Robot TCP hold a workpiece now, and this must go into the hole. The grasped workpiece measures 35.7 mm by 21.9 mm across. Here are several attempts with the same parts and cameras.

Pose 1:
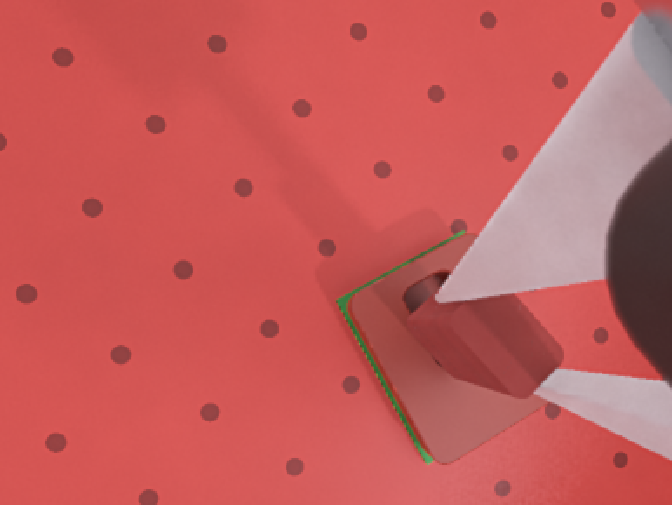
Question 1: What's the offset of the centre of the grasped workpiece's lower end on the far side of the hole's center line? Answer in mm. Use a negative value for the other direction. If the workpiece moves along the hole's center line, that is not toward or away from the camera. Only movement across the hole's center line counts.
0.3
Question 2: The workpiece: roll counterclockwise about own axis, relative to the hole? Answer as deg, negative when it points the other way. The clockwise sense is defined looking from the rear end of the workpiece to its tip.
15
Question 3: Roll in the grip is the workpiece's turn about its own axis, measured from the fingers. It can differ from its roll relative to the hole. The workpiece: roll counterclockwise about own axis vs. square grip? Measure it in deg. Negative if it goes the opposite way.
0
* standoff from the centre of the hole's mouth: 2.3 mm

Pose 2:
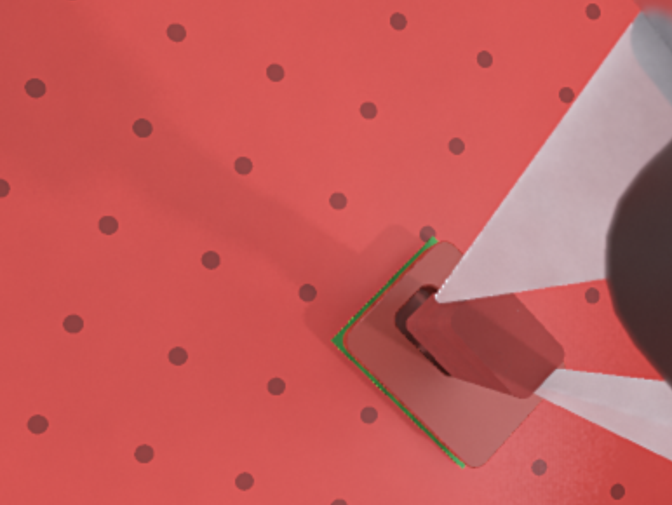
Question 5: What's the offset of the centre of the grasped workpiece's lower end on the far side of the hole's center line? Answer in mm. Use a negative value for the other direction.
2.1
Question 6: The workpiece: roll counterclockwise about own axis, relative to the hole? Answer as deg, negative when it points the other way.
-1
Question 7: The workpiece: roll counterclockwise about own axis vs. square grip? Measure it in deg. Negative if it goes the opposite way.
1
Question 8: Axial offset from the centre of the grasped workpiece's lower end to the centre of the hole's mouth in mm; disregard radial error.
Hard to tell from this far: roughly 0 to 15 mm. A closer look would settle it.

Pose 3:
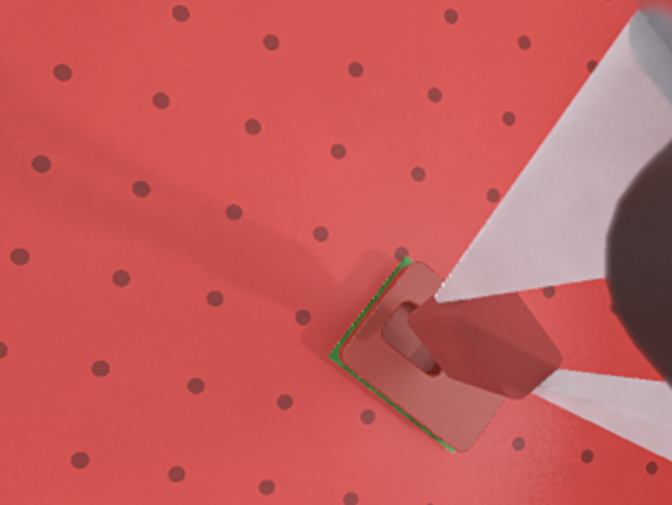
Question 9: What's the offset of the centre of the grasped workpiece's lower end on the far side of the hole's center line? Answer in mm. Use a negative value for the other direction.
-0.2
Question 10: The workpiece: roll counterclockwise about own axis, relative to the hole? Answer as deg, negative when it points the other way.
-14
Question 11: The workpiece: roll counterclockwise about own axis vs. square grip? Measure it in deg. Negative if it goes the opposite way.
-5
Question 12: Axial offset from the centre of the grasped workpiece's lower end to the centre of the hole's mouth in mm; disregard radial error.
Hard to tell from this far: roughly 26 to 50 mm. A closer look would settle it.

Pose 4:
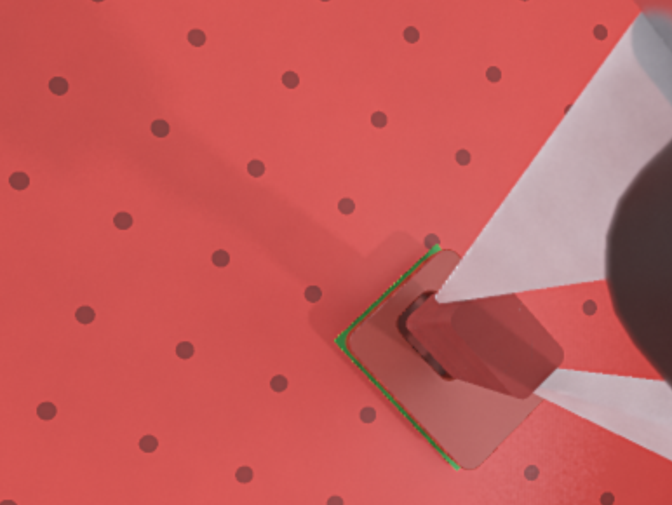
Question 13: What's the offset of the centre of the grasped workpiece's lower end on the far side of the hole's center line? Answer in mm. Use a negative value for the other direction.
0.0
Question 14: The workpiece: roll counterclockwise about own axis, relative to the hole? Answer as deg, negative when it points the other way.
0
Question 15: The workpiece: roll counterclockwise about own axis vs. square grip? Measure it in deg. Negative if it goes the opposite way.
0
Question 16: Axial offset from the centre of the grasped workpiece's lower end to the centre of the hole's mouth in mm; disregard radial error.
Hard to tell from this far: roughly 0 to 22 mm. A closer look would settle it.

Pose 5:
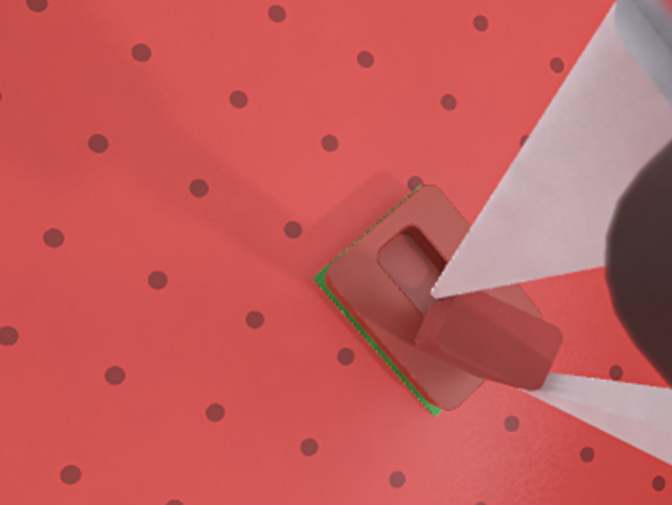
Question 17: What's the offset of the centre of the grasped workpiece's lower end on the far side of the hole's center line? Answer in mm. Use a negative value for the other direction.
6.9
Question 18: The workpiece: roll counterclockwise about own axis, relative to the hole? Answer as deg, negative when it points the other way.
23
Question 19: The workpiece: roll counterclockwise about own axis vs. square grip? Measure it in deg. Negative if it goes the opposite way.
22
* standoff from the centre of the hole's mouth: 8.4 mm

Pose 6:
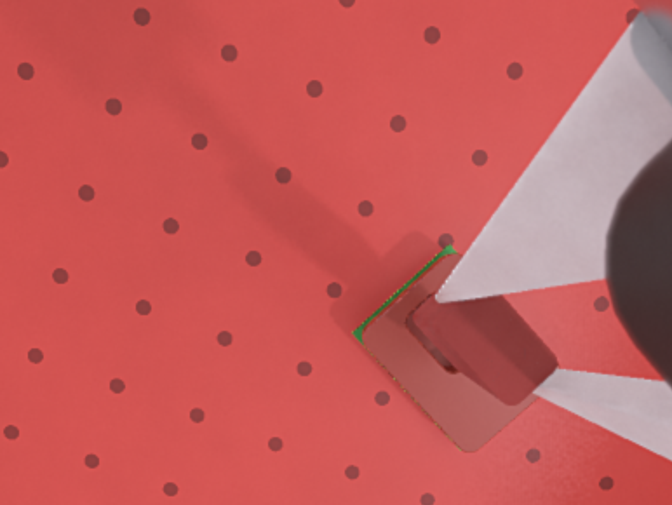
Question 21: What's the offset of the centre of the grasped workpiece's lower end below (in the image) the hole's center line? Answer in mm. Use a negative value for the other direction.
-5.0
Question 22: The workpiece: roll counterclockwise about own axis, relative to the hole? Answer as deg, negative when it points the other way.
0
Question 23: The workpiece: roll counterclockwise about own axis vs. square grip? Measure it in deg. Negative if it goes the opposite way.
0
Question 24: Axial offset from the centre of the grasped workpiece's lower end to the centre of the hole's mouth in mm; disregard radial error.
Hard to tell when looking along the axis: roughly 18 to 42 mm. A look from the side would help.

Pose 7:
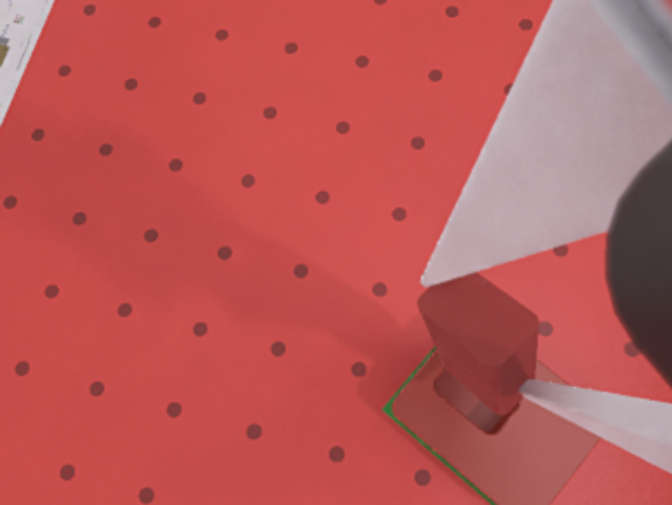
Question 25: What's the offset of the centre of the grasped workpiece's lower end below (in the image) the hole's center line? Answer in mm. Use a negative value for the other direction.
-7.3
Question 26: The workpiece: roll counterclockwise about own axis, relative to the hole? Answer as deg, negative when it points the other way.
-6
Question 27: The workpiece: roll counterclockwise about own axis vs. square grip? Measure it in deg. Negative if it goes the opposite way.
0
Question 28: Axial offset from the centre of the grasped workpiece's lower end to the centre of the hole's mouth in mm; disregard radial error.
Hard to tell when looking along the axis: roughly 17 to 41 mm. A look from the side would help.

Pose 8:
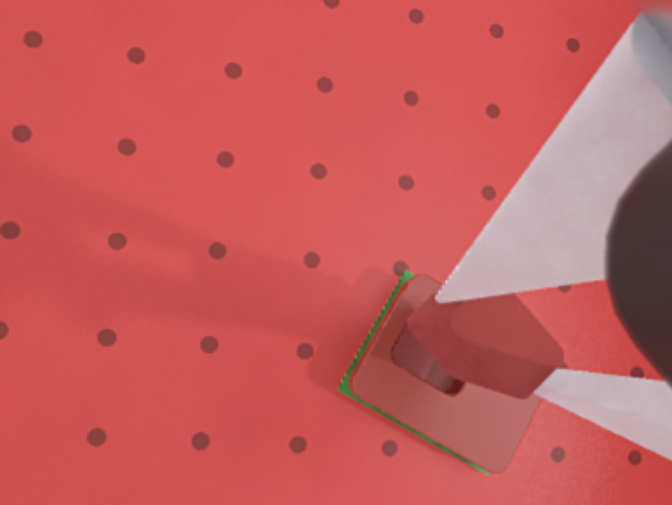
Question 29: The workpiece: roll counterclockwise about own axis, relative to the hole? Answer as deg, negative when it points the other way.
-16
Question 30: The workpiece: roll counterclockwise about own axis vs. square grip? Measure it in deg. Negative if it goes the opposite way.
0
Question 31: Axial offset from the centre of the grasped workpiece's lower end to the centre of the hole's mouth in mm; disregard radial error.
Hard to tell from this far: roughly 7 to 30 mm. A closer look would settle it.
